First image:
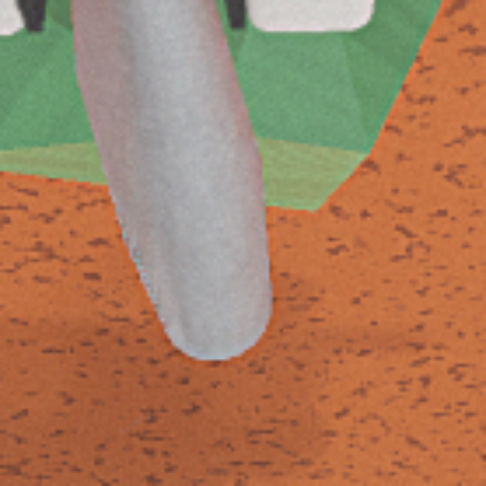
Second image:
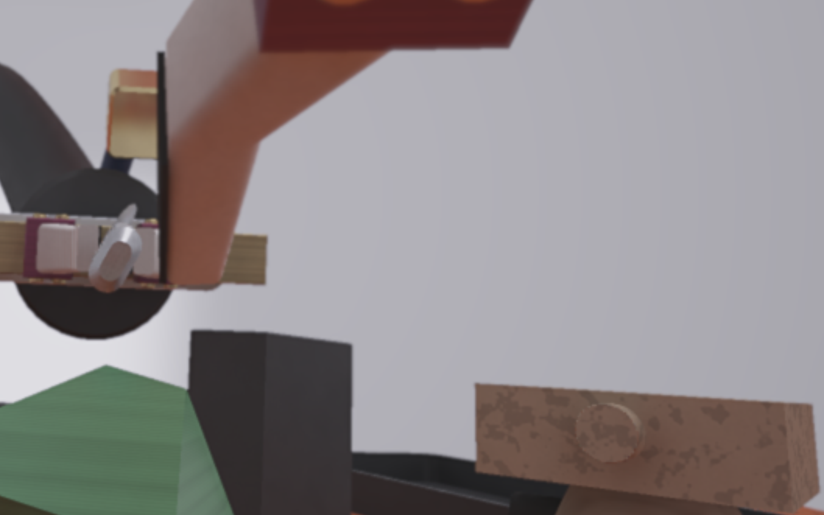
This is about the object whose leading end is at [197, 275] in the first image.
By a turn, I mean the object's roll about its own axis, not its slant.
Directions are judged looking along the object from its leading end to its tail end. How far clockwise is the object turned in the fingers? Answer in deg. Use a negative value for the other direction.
27
